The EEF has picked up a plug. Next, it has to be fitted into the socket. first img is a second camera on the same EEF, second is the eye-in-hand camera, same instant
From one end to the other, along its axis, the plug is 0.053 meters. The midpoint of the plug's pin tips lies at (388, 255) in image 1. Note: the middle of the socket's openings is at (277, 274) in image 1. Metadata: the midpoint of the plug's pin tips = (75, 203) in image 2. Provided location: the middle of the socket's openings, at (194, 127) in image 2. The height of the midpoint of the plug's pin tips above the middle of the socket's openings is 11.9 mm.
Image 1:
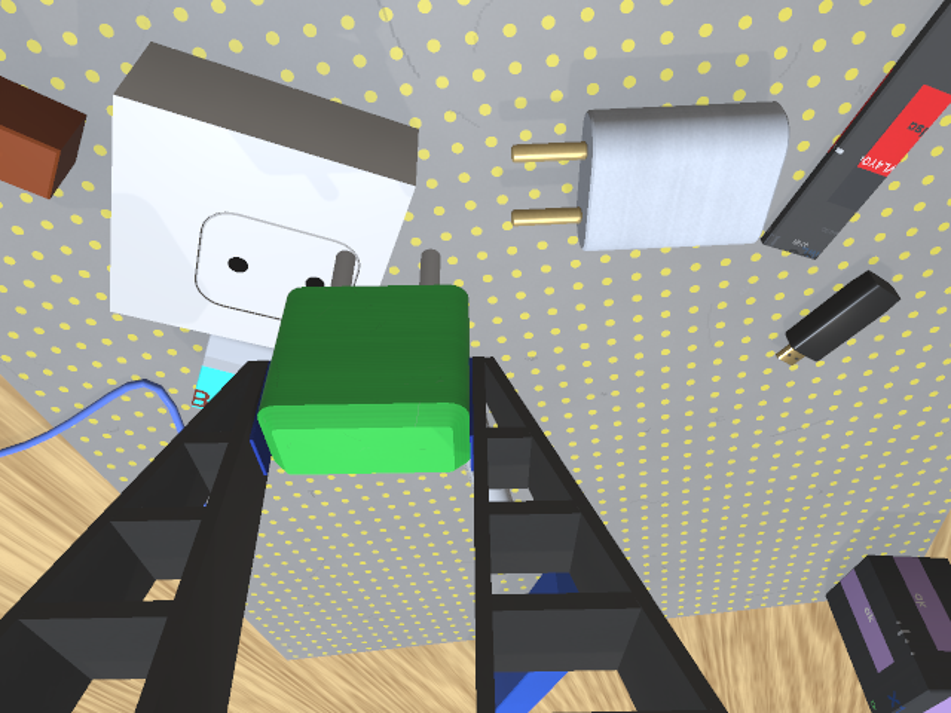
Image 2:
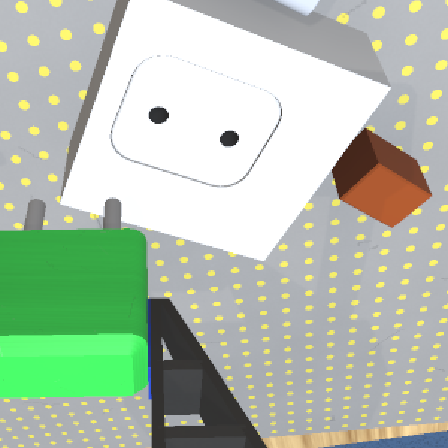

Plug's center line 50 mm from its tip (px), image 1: (368, 437)
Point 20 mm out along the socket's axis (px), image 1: (262, 330)
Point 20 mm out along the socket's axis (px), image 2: (197, 178)
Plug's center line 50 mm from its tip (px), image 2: (56, 364)
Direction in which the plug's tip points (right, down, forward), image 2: [-0.01, -0.73, 0.68]
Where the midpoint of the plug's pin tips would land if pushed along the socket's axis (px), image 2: (79, 174)
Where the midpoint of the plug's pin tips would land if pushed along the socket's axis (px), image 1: (391, 224)

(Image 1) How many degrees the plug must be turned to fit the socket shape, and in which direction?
21° clockwise

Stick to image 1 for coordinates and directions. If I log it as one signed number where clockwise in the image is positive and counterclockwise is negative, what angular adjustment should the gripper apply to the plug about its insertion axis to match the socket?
21°

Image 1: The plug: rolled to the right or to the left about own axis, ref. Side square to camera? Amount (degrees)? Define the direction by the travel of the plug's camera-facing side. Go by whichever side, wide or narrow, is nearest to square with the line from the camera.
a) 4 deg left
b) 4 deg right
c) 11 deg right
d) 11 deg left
d

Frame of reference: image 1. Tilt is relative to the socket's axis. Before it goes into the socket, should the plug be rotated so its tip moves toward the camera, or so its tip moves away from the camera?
It should be rotated so its tip moves away from the camera.

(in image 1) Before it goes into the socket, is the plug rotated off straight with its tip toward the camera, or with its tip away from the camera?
It's rotated with its tip toward the camera.

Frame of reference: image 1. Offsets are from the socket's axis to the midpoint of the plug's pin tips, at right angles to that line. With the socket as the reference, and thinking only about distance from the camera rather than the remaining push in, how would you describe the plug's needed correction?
Further from the camera

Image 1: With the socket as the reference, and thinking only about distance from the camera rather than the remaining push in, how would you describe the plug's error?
Closer to the camera than the target

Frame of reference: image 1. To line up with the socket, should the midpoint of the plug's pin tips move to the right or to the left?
Left

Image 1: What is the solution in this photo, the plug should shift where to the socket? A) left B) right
A

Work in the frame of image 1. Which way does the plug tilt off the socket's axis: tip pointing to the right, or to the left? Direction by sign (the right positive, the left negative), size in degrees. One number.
1
